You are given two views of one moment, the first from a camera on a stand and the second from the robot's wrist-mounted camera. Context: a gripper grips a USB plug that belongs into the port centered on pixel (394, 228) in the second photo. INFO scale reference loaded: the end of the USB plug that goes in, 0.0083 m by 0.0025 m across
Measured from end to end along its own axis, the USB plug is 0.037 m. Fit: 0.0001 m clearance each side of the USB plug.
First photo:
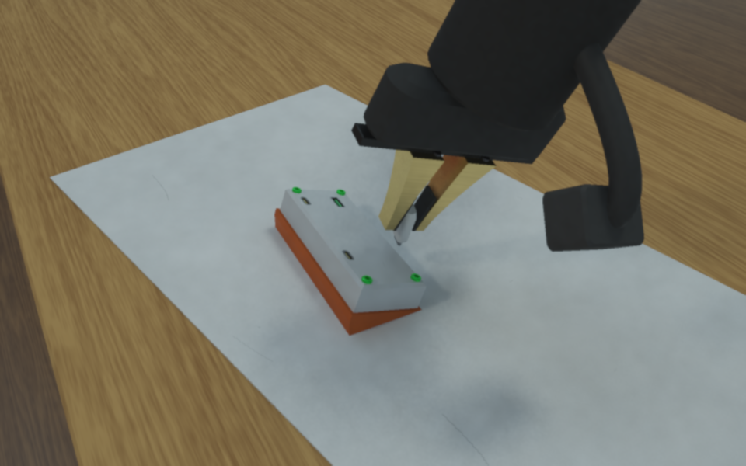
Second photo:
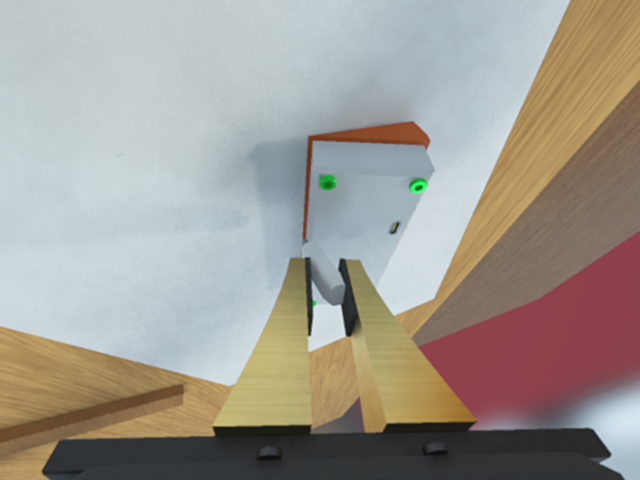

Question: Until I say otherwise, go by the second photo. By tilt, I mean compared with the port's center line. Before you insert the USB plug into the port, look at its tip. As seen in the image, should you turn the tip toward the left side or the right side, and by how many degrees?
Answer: The right side, 23 degrees
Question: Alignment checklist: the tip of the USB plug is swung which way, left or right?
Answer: left
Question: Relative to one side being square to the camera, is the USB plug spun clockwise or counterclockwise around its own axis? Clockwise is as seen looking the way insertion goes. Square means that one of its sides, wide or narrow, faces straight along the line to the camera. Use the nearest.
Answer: Clockwise
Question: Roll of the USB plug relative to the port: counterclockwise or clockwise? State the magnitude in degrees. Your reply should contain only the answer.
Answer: 1 deg clockwise
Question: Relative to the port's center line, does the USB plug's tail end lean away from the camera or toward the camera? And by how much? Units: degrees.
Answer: 17 deg toward
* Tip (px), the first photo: (397, 240)
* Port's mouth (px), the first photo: (348, 255)
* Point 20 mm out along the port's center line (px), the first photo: (357, 226)
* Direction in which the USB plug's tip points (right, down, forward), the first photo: [-0.18, 0.55, 0.82]
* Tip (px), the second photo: (304, 245)
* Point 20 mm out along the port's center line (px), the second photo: (404, 265)
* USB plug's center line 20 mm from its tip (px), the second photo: (320, 269)
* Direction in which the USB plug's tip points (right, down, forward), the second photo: [-0.36, -0.46, 0.81]
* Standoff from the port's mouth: 3.6 mm
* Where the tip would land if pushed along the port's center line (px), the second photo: (304, 239)
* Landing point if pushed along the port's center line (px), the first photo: (395, 245)
